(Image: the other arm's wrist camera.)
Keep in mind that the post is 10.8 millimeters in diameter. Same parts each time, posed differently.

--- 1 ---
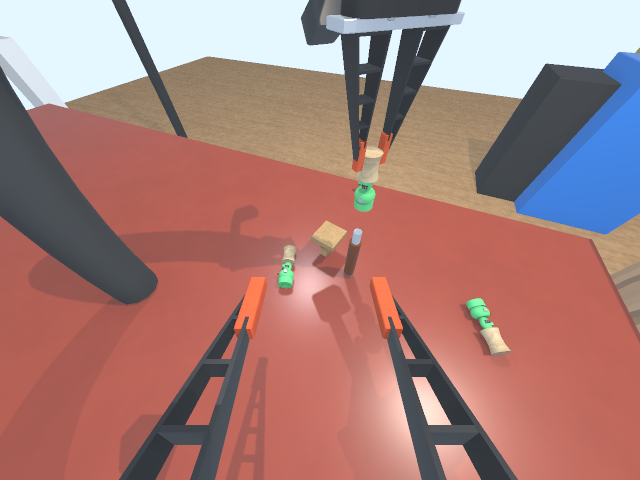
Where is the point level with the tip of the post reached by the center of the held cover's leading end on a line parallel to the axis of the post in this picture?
[358, 224]

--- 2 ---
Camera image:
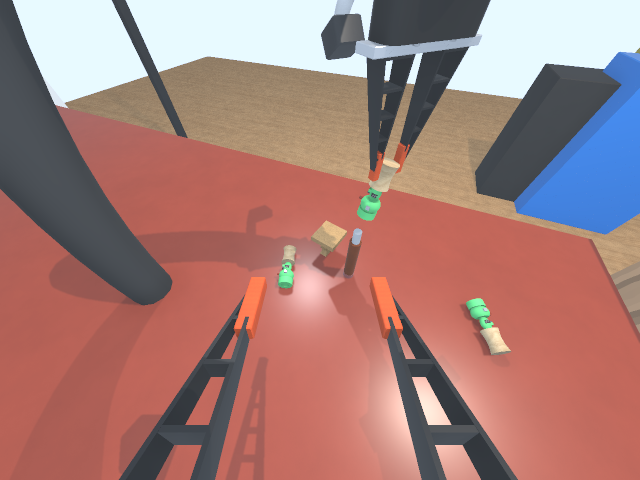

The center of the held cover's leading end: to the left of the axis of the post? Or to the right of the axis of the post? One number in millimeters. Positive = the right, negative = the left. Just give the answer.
4

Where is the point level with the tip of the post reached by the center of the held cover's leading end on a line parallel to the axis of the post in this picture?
[362, 227]

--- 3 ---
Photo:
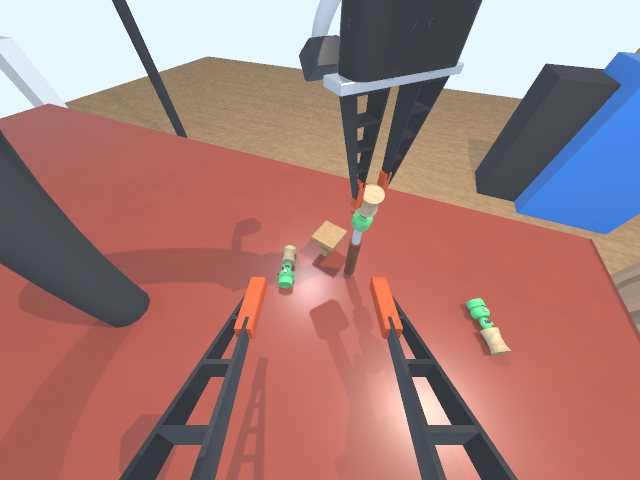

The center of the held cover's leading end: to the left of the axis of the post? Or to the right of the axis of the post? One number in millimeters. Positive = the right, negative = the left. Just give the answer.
1

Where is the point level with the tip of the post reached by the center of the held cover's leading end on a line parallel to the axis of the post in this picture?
[358, 230]

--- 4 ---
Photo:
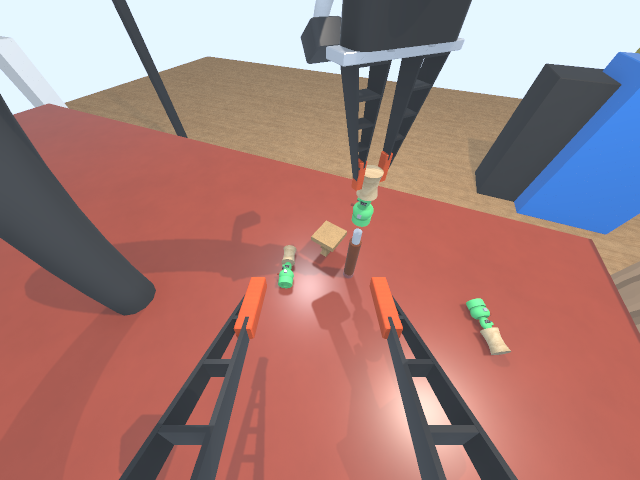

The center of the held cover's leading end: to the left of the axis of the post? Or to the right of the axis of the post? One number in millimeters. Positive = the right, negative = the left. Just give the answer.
0

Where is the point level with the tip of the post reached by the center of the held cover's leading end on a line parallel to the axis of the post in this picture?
[358, 231]

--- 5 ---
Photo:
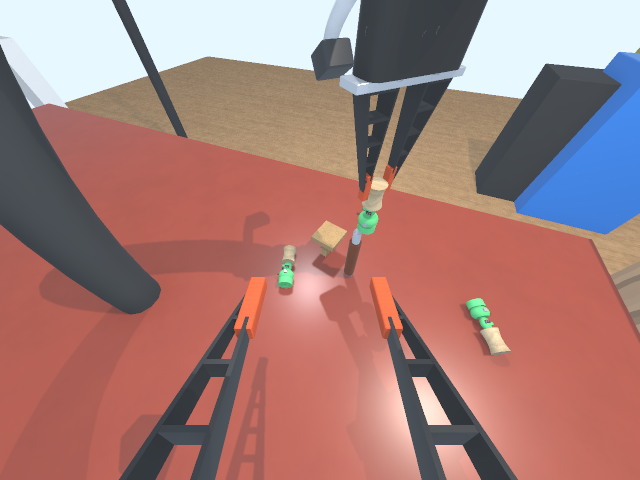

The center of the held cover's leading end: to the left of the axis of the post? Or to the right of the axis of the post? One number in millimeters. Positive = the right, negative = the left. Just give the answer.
8

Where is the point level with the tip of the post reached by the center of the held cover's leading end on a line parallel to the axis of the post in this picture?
[365, 231]
